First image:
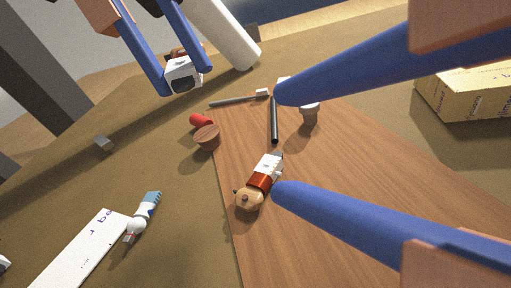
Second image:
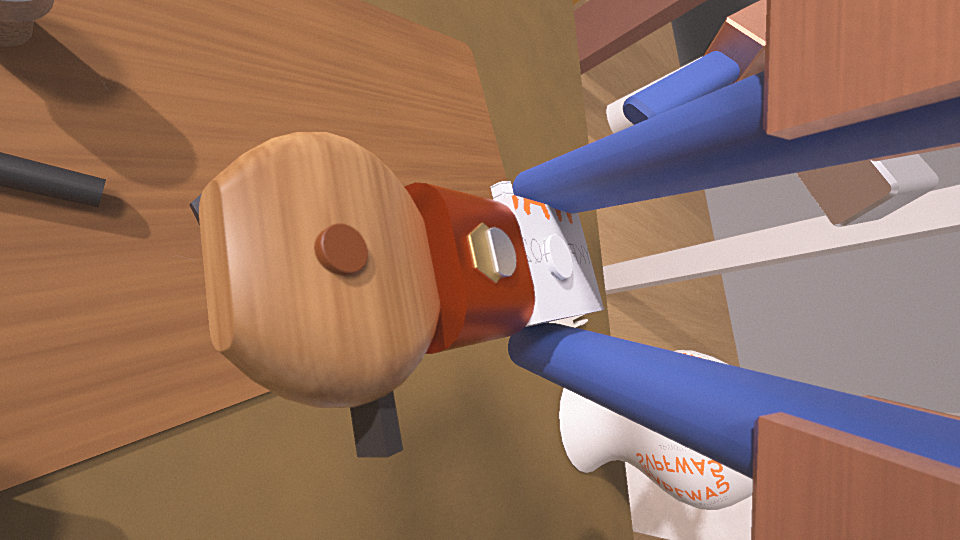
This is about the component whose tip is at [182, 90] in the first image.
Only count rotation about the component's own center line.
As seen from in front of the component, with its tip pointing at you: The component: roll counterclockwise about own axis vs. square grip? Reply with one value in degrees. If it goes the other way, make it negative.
-17.2
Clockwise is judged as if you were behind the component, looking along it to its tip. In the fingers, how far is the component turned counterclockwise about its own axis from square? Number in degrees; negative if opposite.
17.2
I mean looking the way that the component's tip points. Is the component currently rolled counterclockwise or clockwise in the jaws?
Counterclockwise
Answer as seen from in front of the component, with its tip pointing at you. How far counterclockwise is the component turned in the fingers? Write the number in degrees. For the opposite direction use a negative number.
-17.2
